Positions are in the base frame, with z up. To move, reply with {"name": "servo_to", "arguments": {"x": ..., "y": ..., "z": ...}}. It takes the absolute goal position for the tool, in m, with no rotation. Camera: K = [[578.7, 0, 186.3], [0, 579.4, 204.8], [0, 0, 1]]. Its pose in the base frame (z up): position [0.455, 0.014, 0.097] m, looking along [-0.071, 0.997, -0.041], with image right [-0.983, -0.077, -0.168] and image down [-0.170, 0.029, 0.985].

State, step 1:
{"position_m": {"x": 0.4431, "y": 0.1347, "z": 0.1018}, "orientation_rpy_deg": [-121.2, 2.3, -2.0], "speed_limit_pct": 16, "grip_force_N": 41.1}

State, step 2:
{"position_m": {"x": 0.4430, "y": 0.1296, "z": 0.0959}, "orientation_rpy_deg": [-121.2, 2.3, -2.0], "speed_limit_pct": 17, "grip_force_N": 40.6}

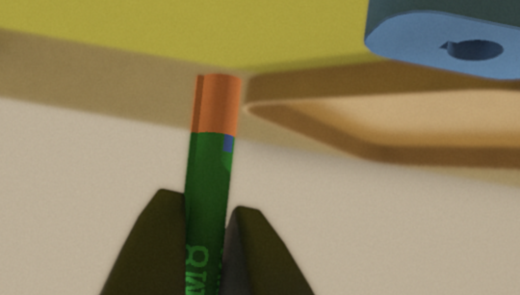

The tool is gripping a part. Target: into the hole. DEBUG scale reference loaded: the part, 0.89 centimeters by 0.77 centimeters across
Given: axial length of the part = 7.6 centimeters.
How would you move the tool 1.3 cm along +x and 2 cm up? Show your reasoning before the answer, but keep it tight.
Now at {"x": 0.4430, "y": 0.1296, "z": 0.0959}
Move by {"x": 0.0130, "y": 0.0000, "z": 0.0200}
x: 0.4430 + 0.0130 = 0.4560
y: 0.1296 + 0.0000 = 0.1296
z: 0.0959 + 0.0200 = 0.1159
Answer: {"name": "servo_to", "arguments": {"x": 0.4560, "y": 0.1296, "z": 0.1159}}
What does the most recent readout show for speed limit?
17%
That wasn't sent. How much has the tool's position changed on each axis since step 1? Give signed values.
{"x": -0.0001, "y": -0.0051, "z": -0.0059}
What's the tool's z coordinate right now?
0.0959 m
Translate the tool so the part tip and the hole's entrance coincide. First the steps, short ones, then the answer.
Now at {"x": 0.4430, "y": 0.1296, "z": 0.0959}
Move by {"x": -0.0408, "y": -0.0168, "z": -0.0085}
x: 0.4430 - 0.0408 = 0.4022
y: 0.1296 - 0.0168 = 0.1128
z: 0.0959 - 0.0085 = 0.0874
Answer: {"name": "servo_to", "arguments": {"x": 0.4022, "y": 0.1128, "z": 0.0874}}
